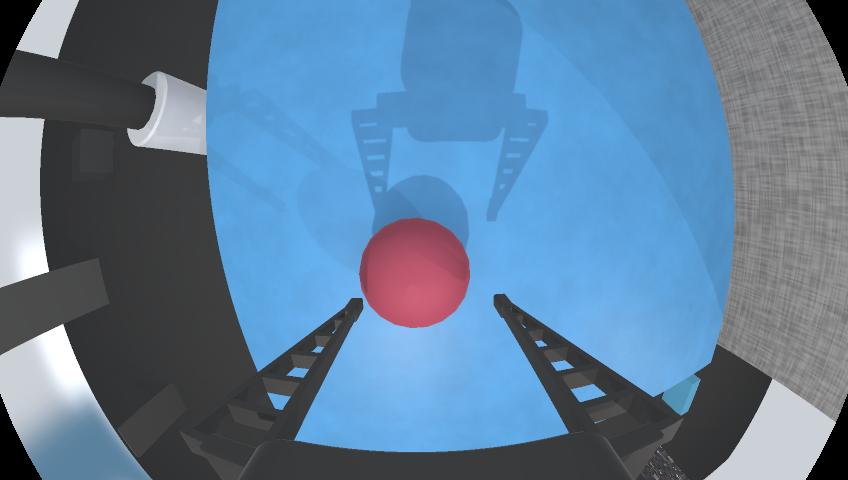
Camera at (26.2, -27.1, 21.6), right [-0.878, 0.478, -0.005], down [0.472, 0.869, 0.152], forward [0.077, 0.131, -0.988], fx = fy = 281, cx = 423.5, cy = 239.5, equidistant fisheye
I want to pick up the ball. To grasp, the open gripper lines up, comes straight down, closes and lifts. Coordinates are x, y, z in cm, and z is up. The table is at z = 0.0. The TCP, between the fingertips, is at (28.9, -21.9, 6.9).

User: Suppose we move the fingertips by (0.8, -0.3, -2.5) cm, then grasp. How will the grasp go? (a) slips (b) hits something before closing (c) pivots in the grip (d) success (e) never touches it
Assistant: d
